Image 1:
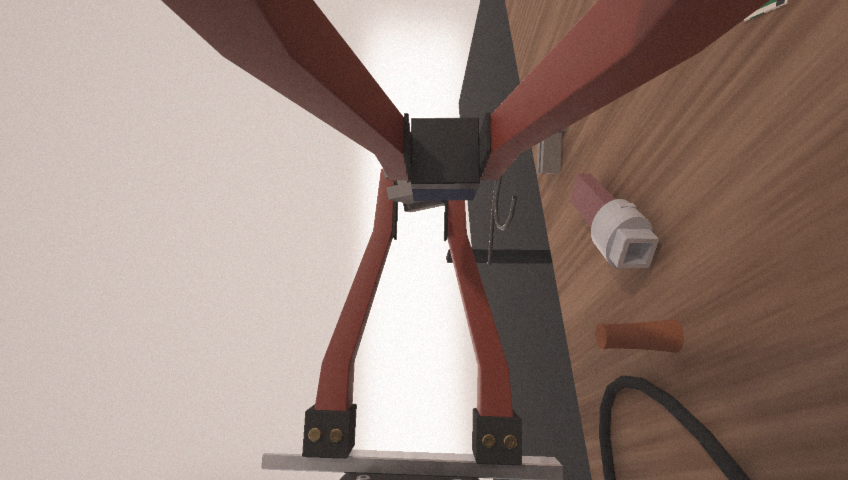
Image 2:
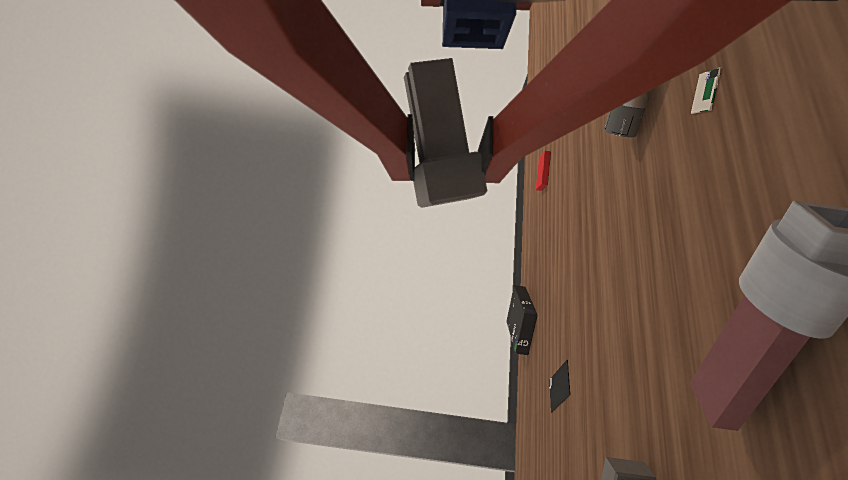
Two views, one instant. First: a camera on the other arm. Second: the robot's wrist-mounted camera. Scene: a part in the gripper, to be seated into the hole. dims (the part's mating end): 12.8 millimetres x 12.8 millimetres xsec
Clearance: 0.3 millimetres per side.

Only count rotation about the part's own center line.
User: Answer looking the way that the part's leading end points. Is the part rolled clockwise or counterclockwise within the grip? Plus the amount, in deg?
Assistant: 13° clockwise

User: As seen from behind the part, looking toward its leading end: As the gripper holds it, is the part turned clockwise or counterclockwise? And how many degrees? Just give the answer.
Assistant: 13° clockwise
